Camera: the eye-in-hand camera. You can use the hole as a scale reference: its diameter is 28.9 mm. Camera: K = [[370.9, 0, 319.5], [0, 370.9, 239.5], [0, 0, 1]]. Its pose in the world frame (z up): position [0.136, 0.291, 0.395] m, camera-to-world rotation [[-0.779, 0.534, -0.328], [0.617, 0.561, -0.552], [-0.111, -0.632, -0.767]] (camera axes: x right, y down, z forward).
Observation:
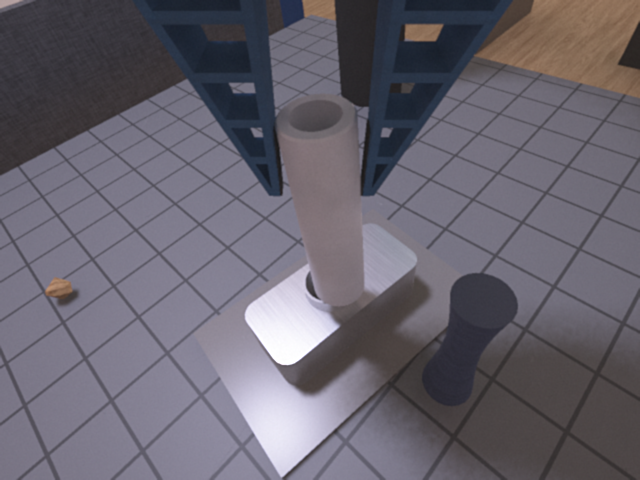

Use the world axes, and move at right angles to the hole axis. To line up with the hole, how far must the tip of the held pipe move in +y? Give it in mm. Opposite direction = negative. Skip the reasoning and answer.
-12.5
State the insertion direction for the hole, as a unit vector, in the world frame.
[0.00, 0.00, -1.00]
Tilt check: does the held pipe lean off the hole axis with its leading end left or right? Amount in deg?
0°
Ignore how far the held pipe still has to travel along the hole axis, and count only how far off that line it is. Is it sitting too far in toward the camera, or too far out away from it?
Too far in toward the camera
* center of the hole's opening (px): [328, 280]
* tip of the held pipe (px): [339, 283]
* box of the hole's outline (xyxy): [305, 261, 352, 301]
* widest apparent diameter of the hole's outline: 47 px
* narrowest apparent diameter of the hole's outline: 39 px
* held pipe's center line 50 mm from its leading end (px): [331, 226]
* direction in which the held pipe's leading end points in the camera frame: [0.12, 0.62, 0.78]
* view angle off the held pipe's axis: 32°
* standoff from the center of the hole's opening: 12.1 mm
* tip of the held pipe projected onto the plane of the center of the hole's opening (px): [340, 294]
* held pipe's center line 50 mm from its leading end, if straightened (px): [331, 225]
